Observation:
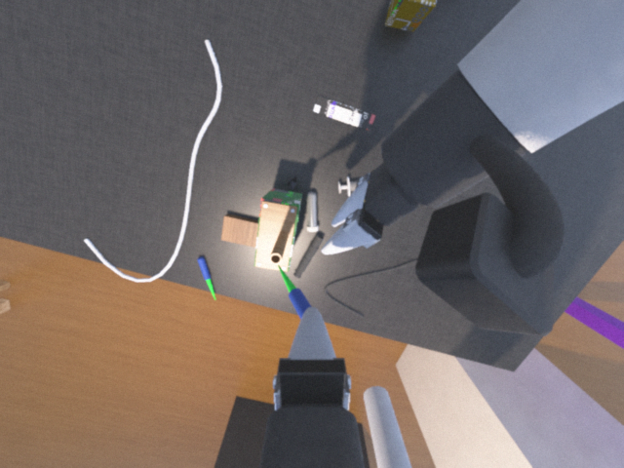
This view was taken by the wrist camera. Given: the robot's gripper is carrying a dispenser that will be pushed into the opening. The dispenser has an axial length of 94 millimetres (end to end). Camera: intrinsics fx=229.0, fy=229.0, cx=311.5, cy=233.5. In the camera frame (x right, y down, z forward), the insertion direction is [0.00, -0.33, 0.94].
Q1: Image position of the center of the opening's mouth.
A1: [275, 259]
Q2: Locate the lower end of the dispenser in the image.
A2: [278, 265]
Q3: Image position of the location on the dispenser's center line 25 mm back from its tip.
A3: [285, 278]
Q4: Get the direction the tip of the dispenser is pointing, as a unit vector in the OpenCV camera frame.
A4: [-0.41, -0.37, 0.83]
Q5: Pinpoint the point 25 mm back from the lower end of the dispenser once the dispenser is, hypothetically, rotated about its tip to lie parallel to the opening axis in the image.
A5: [274, 277]
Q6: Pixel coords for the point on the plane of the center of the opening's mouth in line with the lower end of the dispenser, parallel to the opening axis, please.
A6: [279, 261]
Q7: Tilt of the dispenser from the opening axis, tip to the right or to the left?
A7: Left
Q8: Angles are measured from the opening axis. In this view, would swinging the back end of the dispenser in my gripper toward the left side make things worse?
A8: No
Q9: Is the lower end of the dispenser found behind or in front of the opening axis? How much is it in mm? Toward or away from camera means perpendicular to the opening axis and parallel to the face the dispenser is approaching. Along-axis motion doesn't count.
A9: 1.3 mm behind
